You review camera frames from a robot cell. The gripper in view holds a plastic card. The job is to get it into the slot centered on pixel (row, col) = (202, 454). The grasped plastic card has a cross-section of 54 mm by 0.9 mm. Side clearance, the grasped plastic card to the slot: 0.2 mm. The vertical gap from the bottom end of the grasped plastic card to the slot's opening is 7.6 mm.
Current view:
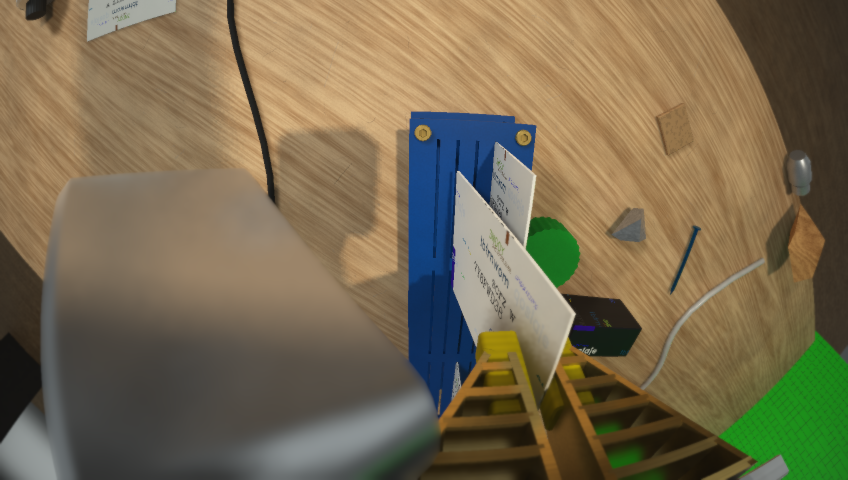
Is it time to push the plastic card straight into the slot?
No. Swing the plastic card's rear end 8.1 degrees left and 5.5 degrees to the near side, pivoting on its tip. Move the plastic card 3.1 mm right and 10.0 mm to the near side. Then slide it straight in.
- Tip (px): (454, 231)
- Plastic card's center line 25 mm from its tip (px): (471, 263)
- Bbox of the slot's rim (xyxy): [450, 142, 459, 256]
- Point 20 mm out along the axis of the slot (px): (460, 220)
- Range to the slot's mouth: 15.2 cm
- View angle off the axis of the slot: 20.5 degrees
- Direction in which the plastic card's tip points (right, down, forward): [-0.17, -0.49, 0.86]
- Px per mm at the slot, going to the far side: 2.2
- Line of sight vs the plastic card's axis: 31.4 degrees
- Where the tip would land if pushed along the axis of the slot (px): (453, 224)
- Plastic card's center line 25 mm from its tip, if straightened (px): (461, 260)
